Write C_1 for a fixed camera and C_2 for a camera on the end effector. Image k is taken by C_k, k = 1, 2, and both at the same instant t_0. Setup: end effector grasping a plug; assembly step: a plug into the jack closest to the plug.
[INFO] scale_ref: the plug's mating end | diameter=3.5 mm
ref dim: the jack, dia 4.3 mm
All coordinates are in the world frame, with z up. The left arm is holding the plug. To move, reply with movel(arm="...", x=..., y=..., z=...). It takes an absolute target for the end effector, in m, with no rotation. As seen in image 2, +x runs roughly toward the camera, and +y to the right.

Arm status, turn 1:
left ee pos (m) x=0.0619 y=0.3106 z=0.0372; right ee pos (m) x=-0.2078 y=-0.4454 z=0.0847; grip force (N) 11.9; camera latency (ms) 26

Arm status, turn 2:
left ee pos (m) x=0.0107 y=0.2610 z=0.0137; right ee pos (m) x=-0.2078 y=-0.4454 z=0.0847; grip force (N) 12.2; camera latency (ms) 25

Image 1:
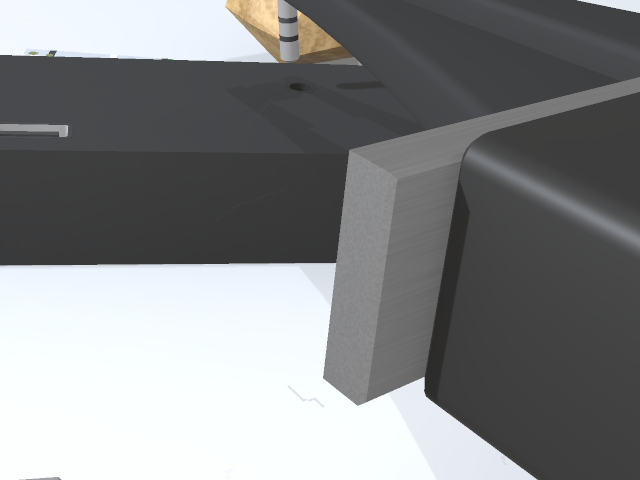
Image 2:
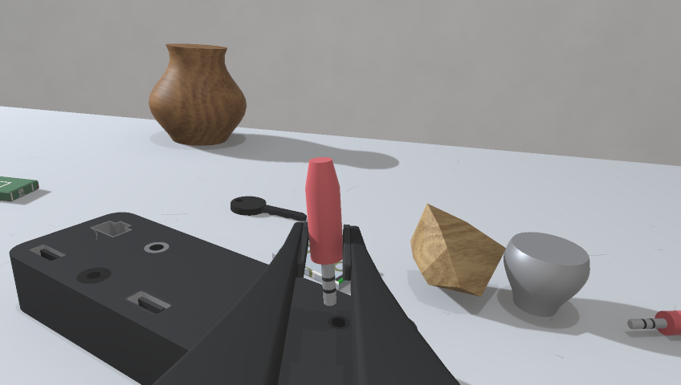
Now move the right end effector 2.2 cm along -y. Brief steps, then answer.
Now at x=-0.2078 y=-0.4454 z=0.0847
Move by x=0.0000 y=-0.0220 z=0.0000
x: -0.2078 + 0.0000 = -0.2078
y: -0.4454 - 0.0220 = -0.4674
z: 0.0847 + 0.0000 = 0.0847
Final answer: movel(arm="right", x=-0.2078, y=-0.4674, z=0.0847)
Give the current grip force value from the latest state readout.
12.2 N
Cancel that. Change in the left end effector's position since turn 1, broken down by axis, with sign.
x=-0.0512 y=-0.0496 z=-0.0235
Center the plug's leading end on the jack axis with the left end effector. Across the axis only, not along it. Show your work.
Now at x=0.0107 y=0.2610 z=0.0137
Move by x=0.0000 y=0.0028 z=0.0000
x: 0.0107 + 0.0000 = 0.0107
y: 0.2610 + 0.0028 = 0.2638
z: 0.0137 + 0.0000 = 0.0137
Final answer: movel(arm="left", x=0.0107, y=0.2638, z=0.0137)
